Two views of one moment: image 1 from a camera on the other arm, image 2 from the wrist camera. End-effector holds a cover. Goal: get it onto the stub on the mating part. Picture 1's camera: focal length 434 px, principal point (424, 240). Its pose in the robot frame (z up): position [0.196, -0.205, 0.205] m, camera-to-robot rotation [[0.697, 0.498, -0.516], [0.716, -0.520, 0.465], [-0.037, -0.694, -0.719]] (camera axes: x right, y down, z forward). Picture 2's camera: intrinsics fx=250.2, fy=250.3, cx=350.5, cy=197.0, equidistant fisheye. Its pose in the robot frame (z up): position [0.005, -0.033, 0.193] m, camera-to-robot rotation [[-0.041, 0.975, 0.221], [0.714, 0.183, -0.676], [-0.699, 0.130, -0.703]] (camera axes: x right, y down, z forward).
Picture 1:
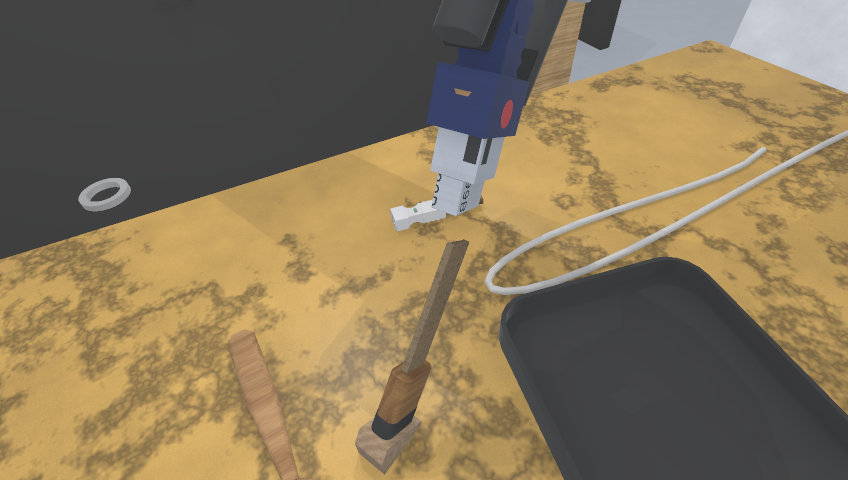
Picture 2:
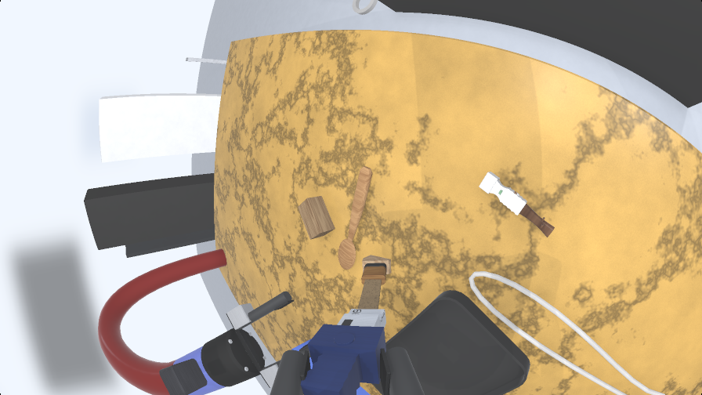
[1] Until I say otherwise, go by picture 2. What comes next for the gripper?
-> Swing the cover's tail end 8.3° right, pivoting on its leading end. Roll it 3.9° clockwise, as seen from its tail end. Move the cover 1.3 mm left and 7.9 mm to the far side. Then push it straight on.

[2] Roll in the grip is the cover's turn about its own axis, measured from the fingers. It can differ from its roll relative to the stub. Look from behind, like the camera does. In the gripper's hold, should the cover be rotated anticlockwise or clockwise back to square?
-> It should be rotated clockwise by 6.6 degrees.
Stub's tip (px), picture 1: (458, 241)
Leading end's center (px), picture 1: (455, 206)
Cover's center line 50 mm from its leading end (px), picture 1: (486, 72)
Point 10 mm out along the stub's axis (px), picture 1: (467, 217)
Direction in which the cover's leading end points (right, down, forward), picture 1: [-0.19, 0.91, 0.36]
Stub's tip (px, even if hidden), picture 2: (366, 315)
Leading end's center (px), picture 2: (368, 316)
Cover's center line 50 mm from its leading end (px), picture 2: (343, 365)
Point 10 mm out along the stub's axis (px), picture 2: (364, 324)
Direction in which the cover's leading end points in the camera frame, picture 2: [0.30, -0.06, 0.95]
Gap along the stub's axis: 11.4 mm
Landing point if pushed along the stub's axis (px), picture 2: (370, 307)
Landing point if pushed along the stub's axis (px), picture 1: (446, 233)
